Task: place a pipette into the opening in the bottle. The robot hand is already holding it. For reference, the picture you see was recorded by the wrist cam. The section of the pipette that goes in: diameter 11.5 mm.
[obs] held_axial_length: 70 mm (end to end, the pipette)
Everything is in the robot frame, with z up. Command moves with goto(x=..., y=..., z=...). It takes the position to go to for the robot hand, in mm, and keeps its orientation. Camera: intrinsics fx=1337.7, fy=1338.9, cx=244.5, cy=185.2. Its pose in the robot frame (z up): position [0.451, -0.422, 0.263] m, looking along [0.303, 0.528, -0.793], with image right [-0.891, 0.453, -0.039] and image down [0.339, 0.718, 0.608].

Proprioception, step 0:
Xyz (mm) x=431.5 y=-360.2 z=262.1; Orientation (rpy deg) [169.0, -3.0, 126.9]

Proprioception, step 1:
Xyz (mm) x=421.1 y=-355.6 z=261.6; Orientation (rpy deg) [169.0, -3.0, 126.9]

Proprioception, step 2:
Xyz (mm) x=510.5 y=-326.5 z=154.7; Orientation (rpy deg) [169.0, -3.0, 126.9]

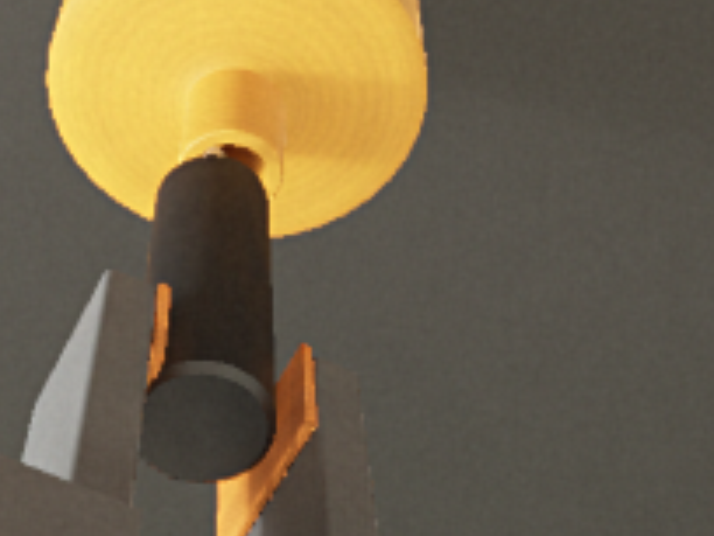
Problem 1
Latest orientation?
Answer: [169.0, -3.0, 126.9]

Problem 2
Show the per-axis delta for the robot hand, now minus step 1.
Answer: x=89.4 y=29.1 z=-106.9

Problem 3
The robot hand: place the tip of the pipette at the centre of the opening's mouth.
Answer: goto(x=510.9, y=-320.6, z=153.0)
